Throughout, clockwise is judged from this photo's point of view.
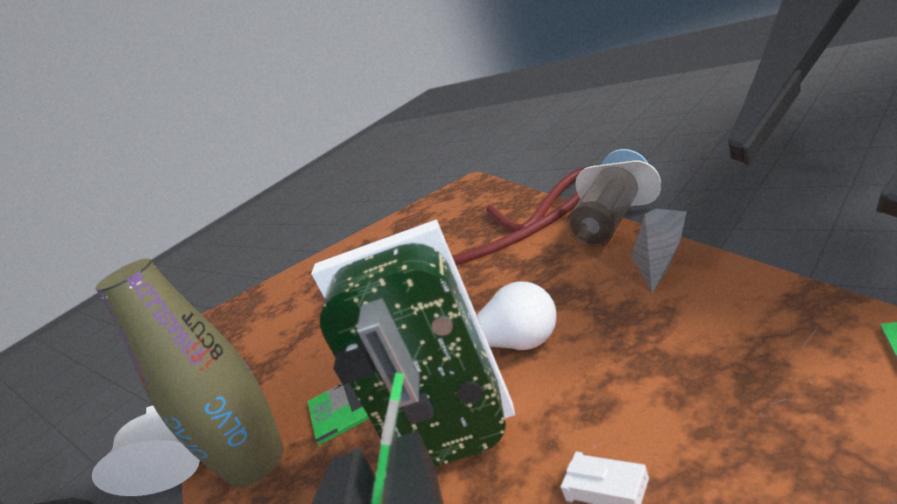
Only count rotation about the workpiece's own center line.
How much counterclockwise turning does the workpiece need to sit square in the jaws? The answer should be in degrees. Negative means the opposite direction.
30
